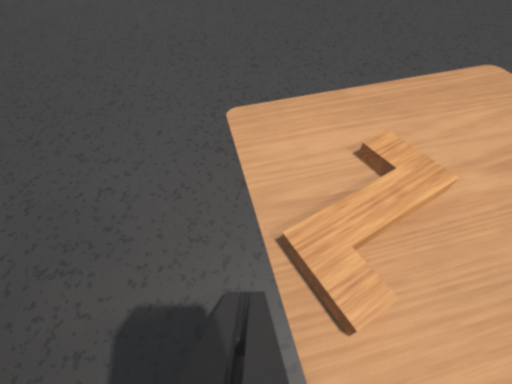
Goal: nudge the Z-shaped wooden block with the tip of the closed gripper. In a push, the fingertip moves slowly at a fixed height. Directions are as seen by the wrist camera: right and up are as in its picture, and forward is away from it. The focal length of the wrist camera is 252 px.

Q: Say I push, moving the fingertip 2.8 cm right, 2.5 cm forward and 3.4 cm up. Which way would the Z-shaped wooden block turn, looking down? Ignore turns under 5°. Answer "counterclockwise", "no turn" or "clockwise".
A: clockwise
